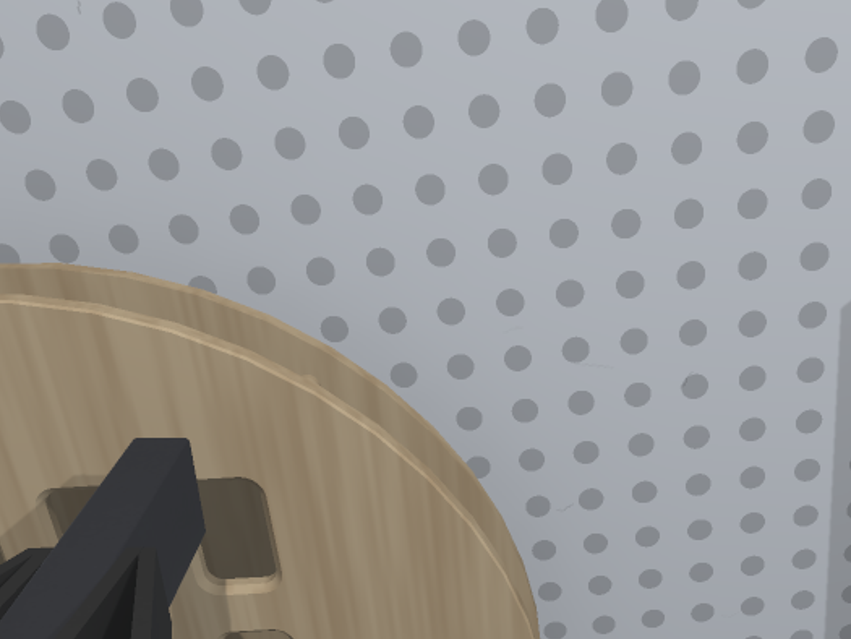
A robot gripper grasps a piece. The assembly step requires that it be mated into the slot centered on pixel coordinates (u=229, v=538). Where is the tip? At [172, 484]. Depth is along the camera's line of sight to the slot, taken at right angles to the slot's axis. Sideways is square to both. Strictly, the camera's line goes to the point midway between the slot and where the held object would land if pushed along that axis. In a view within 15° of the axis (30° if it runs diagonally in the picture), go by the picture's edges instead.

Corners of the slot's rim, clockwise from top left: [178, 487], [255, 482], [277, 586], [205, 590]
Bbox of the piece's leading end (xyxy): [139, 439, 202, 527]
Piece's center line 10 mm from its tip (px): [152, 518]
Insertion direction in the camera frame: [-0.01, -0.50, 0.86]
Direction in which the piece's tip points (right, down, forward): [0.01, -0.50, 0.87]
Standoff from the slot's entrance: 11.8 mm
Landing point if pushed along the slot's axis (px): [191, 449]
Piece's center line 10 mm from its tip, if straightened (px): [152, 518]
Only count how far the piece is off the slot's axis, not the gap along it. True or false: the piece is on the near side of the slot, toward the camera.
True
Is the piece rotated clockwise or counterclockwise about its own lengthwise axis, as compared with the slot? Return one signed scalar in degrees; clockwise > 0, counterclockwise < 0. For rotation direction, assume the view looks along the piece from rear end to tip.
+3.3
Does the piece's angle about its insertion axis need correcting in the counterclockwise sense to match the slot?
Yes.
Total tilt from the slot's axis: 0.8°
